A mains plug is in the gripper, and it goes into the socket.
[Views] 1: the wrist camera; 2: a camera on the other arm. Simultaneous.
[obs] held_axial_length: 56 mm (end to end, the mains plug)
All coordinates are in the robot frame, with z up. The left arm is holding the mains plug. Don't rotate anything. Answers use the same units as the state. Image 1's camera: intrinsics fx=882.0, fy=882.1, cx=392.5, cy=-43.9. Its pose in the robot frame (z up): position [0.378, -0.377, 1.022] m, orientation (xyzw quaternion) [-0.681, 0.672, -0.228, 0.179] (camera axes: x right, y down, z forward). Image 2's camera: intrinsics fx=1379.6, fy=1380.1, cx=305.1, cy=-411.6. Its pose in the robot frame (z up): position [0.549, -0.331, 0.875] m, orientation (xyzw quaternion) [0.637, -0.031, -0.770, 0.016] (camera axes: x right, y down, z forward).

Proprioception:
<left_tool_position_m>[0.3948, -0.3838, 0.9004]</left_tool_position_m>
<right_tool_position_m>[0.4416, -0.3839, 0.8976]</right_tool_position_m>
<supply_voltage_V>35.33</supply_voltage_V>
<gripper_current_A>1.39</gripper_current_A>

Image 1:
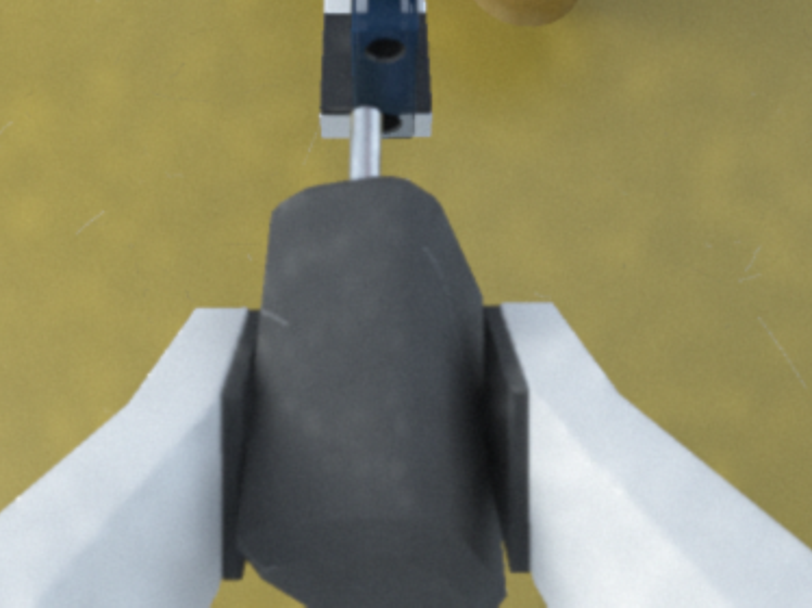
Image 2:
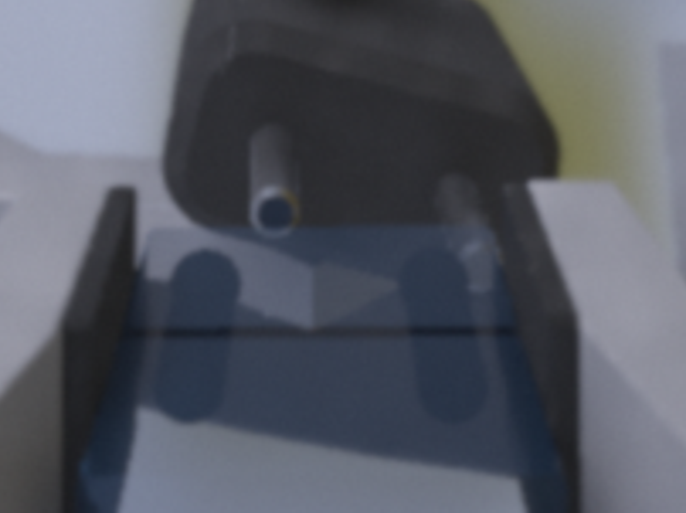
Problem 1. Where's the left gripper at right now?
[0.3948, -0.3838, 0.9004]

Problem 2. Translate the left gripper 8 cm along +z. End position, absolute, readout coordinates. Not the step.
[0.3948, -0.3838, 0.9804]

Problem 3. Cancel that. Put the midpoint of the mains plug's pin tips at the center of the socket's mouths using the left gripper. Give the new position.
[0.4031, -0.3837, 0.9042]
